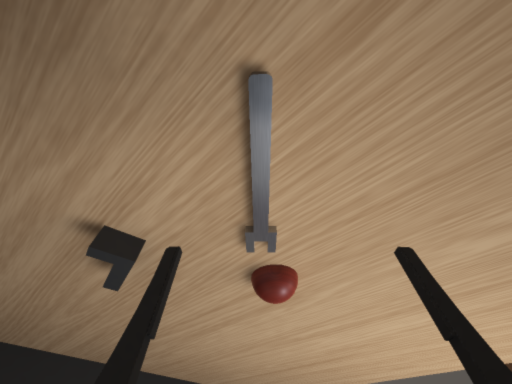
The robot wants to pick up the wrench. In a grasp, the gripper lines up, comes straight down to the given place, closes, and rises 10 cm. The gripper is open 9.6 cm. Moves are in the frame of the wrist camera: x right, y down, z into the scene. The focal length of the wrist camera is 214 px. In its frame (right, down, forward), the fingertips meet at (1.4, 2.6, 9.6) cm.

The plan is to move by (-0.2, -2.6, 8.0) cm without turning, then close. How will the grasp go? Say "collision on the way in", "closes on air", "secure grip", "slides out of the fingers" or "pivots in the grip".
closes on air
